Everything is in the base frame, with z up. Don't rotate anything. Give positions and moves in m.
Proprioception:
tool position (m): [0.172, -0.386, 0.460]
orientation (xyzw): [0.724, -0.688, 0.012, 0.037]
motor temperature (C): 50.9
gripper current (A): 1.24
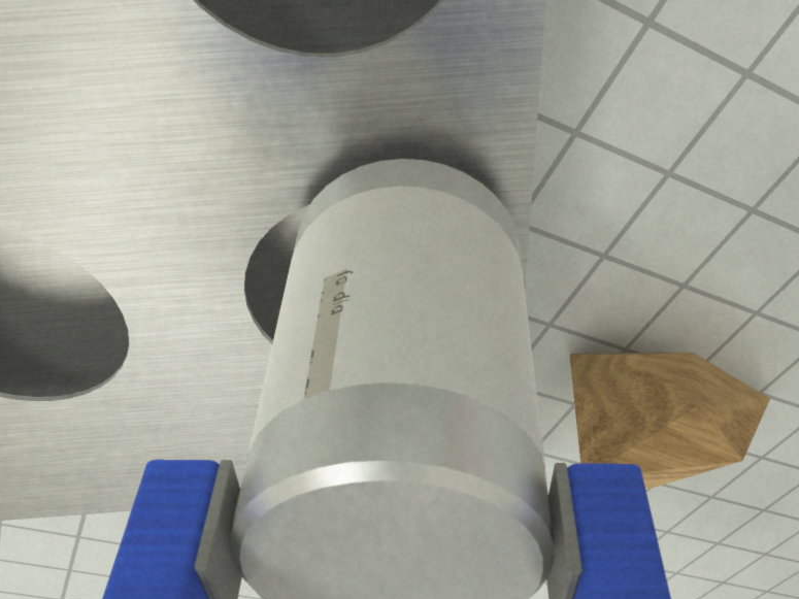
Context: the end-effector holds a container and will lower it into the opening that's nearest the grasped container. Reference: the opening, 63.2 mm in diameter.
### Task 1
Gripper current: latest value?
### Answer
1.24 A

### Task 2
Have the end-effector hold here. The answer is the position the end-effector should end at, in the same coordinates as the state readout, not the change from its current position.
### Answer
[0.172, -0.386, 0.460]
